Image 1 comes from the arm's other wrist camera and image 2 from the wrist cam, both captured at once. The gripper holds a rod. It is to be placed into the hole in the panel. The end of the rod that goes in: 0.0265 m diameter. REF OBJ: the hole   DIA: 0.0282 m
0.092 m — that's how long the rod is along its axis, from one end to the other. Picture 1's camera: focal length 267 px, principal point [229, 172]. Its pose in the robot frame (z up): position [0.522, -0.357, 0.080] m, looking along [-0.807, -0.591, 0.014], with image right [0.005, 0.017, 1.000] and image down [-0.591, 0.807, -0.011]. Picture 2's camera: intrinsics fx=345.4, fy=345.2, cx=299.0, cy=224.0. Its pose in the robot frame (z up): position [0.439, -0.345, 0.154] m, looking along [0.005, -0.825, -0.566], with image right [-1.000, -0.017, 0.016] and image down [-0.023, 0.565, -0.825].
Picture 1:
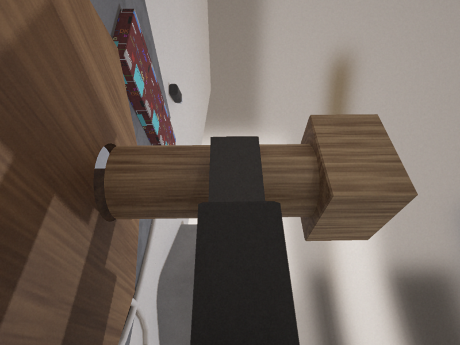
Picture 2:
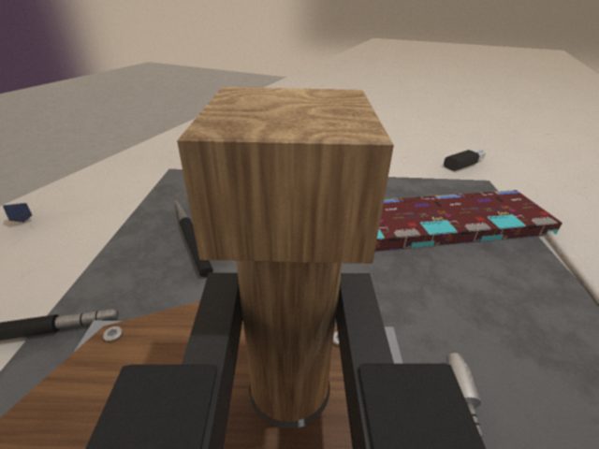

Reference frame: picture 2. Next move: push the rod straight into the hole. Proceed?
Yes. It's lined up and straight, so slide it straight in.

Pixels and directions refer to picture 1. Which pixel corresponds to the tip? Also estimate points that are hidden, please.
[120, 182]

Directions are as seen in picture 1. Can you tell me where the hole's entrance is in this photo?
[112, 182]

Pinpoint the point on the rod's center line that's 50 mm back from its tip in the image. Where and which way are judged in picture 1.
[258, 180]

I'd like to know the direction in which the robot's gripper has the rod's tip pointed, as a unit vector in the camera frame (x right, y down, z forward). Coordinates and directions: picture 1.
[-1.00, 0.01, -0.01]

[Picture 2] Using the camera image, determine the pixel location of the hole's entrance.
[289, 386]

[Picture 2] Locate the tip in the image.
[289, 381]

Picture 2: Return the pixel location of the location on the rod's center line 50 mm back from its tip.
[289, 273]

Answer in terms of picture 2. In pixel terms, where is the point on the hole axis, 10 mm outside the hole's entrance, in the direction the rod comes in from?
[289, 369]

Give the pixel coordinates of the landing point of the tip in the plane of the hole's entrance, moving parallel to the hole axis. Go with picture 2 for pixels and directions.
[289, 386]

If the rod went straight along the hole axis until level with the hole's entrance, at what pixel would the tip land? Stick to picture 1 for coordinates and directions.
[112, 182]
